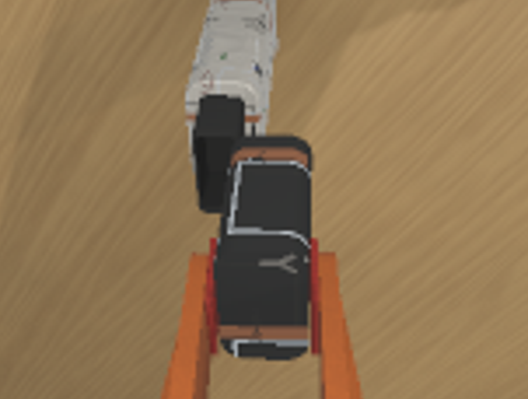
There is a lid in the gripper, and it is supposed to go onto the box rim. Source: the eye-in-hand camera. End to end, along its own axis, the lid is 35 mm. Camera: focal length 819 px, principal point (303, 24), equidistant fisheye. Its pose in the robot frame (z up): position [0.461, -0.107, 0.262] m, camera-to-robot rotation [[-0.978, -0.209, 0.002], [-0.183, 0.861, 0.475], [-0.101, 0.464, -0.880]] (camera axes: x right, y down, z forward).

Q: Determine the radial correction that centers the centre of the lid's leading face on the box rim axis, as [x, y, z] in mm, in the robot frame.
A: [12.1, 0.9, 1.0]
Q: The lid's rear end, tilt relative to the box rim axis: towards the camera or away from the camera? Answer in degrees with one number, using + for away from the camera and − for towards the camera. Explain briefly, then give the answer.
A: Leading end at (272, 189)
30 mm back along its center line: (264, 291)
If it were straight, that would be at (264, 291)
The difference has a component of 0.0 px away from the camera
At about 3.68 px/mm, that's 0.0 / 3.68 = 0.0 mm
Its rear end leans asin(0.0 / 30) = 0° that way
So: 0
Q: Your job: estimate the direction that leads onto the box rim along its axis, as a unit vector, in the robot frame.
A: [0.08, 0.01, -1.00]
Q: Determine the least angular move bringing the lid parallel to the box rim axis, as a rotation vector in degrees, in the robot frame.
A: [0, 0, 0]
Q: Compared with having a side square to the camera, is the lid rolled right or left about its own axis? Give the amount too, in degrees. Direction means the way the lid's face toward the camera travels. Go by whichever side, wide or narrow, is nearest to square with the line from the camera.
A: 5° left
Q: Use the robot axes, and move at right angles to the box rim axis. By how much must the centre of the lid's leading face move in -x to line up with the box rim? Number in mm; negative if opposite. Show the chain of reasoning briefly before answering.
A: Move right ≈ -12.1 mm, along [-1.00, -0.05, -0.08]
Move away from the camera ≈ 0.4 mm, along [-0.05, 1.00, 0.01]
x: -12.1 × -1.0 + 0.4 × -0.05 = 12.1 mm
So: -12.1
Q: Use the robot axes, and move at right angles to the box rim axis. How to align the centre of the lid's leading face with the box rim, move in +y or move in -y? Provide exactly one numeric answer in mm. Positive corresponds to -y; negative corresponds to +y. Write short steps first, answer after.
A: Move right ≈ -12.1 mm, along [-1.00, -0.05, -0.08]
Move away from the camera ≈ 0.4 mm, along [-0.05, 1.00, 0.01]
y: -12.1 × -0.05 + 0.4 × 1.0 = 1.0 mm
So: -1.0
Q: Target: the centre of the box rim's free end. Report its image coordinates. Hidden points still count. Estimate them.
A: (217, 173)
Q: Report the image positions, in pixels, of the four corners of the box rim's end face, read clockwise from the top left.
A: (190, 130), (238, 131), (242, 213), (198, 212)
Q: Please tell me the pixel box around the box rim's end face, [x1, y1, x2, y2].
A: [190, 130, 242, 213]
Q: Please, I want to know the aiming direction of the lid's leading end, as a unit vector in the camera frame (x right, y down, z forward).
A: [0.02, -0.47, 0.88]
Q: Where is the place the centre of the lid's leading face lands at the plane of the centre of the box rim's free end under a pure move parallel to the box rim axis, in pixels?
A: (273, 179)
